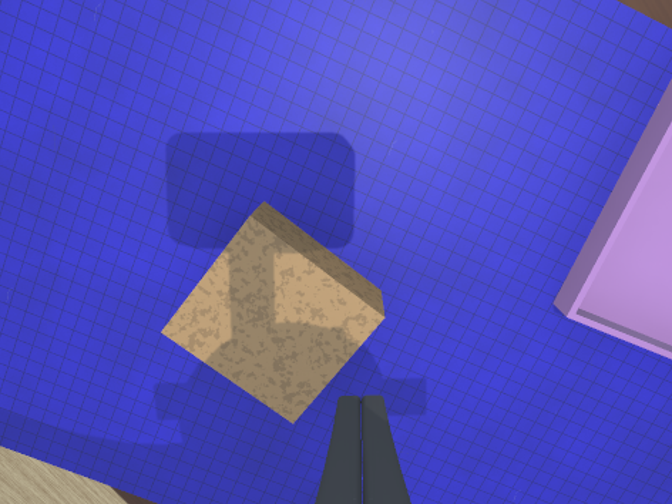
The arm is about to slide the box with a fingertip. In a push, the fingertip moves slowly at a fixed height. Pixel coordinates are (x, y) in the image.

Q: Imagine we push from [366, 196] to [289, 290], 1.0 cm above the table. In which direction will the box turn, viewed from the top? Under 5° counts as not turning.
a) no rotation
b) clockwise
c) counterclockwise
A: a

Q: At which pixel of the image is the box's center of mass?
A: [278, 309]

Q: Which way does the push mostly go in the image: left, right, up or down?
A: down
